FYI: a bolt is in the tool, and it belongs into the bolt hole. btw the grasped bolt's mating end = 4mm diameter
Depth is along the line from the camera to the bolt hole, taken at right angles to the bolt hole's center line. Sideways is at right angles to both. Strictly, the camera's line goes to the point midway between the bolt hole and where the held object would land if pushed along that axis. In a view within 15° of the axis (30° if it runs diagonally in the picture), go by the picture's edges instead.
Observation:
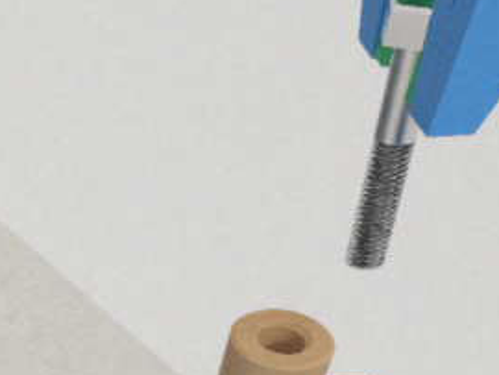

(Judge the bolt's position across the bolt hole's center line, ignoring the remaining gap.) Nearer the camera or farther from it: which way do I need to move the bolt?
Nearer the camera.

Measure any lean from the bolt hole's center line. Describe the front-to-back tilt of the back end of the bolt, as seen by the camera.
Leaning away from the camera

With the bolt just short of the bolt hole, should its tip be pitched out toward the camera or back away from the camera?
Back away from the camera

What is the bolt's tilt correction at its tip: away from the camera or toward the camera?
The tip needs 8° away from the camera.

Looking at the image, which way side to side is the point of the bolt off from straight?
Right

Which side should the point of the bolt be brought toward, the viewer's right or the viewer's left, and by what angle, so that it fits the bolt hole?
The viewer's left, 5°

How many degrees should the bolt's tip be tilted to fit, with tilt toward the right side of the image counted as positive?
-5°

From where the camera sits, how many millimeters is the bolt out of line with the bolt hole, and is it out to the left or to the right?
5.3 mm, to the right

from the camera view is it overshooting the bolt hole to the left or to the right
to the right
